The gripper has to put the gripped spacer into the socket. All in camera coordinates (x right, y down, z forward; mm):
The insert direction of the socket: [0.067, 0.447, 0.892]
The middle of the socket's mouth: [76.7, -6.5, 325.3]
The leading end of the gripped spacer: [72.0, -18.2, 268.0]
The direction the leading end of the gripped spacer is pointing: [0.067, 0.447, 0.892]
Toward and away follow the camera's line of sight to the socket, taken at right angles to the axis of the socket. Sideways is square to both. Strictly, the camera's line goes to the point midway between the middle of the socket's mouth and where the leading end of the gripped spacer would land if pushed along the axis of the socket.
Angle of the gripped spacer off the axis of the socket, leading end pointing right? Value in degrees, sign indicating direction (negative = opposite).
0

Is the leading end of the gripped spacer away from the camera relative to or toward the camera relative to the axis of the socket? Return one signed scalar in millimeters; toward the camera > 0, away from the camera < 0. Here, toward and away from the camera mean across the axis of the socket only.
14.5

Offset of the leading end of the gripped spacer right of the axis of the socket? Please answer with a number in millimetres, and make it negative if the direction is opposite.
4.7
